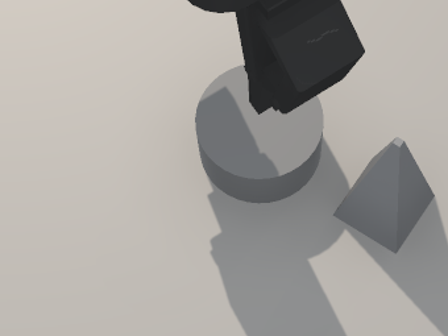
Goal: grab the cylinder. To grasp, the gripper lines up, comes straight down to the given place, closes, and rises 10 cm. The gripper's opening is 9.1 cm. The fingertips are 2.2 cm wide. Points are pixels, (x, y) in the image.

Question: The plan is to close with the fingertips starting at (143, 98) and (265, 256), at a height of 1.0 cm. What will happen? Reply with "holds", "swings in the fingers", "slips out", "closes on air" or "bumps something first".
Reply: slips out
